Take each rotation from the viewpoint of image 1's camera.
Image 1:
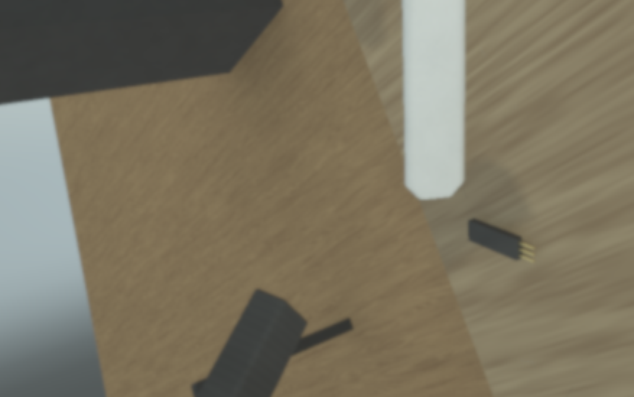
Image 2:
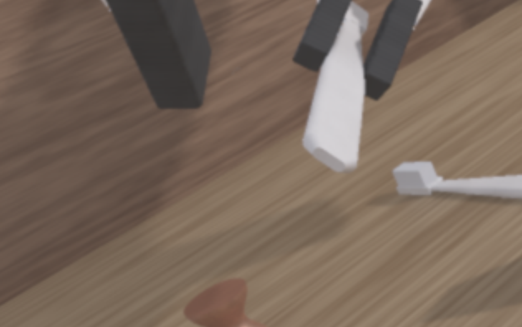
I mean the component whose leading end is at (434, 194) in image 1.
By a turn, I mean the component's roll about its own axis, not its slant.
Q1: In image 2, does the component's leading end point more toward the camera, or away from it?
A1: Toward
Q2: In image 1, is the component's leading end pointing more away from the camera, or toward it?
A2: Away
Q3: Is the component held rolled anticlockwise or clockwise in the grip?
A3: Anticlockwise
